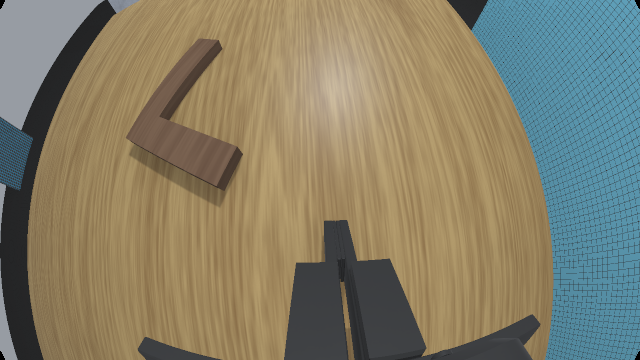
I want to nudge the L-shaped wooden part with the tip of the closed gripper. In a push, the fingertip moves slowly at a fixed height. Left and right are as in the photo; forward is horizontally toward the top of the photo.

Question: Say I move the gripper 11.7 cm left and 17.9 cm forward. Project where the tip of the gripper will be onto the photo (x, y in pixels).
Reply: (210, 35)

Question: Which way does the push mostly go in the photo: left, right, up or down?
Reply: up

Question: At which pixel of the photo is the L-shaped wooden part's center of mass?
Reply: (177, 109)

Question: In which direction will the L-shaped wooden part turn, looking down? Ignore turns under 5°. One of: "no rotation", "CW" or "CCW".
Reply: CCW
